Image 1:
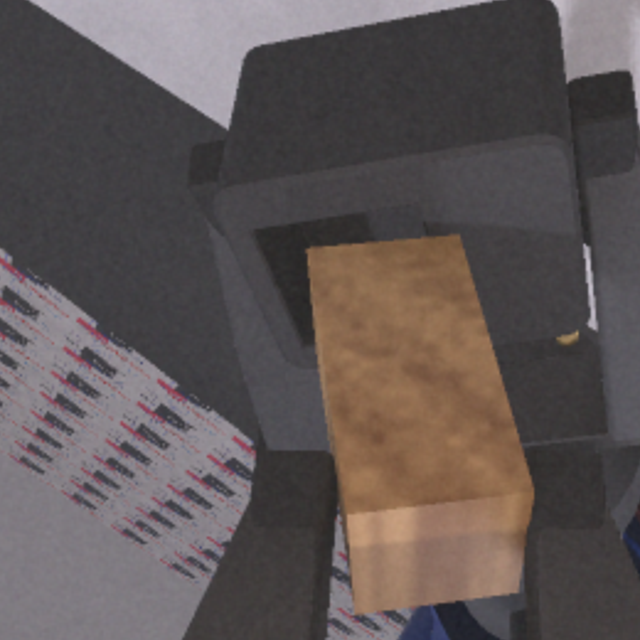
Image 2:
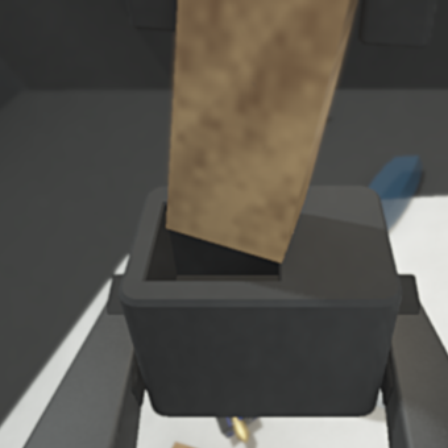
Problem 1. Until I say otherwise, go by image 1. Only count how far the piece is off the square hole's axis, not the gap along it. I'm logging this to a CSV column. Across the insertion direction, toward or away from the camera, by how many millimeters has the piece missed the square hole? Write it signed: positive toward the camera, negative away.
1.8
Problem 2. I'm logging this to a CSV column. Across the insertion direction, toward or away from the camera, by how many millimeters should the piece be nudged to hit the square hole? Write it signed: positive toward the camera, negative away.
-1.8
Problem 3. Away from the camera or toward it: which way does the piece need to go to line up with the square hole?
away
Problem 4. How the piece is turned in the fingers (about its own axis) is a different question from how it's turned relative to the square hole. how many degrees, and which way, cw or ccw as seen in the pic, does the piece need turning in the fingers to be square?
2° ccw
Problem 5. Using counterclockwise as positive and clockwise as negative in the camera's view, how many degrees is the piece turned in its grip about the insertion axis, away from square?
-2°
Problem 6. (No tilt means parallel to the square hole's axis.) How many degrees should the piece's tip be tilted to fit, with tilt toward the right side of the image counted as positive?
10°
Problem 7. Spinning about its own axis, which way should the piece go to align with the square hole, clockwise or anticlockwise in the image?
It should go anticlockwise.
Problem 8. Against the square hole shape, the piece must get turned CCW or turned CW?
CCW
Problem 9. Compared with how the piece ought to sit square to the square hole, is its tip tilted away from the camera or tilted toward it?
Away from the camera
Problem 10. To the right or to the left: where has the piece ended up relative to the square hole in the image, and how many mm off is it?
To the right, 3.9 mm
